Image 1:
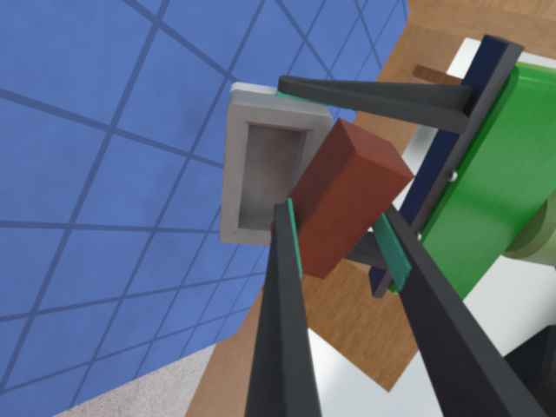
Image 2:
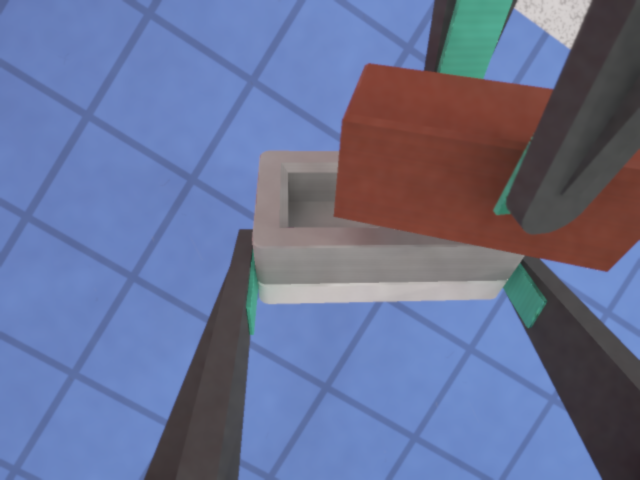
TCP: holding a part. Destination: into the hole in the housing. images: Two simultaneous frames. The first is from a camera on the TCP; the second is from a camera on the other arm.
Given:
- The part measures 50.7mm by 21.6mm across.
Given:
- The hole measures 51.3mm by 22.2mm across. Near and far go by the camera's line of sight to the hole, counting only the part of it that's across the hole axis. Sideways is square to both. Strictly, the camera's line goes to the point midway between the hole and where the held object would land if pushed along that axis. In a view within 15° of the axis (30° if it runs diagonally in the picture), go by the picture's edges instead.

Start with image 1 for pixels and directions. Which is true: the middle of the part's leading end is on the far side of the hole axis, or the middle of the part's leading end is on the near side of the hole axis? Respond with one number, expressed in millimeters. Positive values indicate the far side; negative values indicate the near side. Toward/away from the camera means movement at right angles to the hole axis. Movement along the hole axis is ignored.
-4.1
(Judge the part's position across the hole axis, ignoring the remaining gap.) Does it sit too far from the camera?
No.
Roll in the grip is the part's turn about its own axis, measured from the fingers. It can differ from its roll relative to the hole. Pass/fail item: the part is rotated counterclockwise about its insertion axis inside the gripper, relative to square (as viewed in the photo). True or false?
False
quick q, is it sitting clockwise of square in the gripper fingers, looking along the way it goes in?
yes
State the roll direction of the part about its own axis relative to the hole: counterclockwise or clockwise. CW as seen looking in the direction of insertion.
clockwise
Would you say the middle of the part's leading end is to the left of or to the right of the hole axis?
right
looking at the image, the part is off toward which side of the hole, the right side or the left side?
the right side
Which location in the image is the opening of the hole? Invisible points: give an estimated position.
(269, 187)
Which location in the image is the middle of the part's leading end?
(325, 186)
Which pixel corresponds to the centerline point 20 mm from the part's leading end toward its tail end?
(336, 221)
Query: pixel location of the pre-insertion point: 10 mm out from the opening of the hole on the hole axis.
(270, 202)
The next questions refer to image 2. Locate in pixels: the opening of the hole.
(384, 192)
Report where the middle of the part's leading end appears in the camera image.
(462, 208)
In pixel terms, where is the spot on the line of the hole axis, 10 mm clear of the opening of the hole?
(391, 160)
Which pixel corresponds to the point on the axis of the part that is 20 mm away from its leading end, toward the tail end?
(499, 123)
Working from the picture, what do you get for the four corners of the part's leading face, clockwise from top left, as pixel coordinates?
(356, 161), (576, 200), (598, 270), (338, 217)
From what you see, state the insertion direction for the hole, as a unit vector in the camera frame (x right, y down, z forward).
[-0.05, 0.68, 0.73]
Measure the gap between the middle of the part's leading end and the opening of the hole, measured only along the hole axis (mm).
11.6 mm
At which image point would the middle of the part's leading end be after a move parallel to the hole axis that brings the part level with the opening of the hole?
(445, 245)
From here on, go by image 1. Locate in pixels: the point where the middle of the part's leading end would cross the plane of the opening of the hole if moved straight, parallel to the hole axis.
(320, 169)
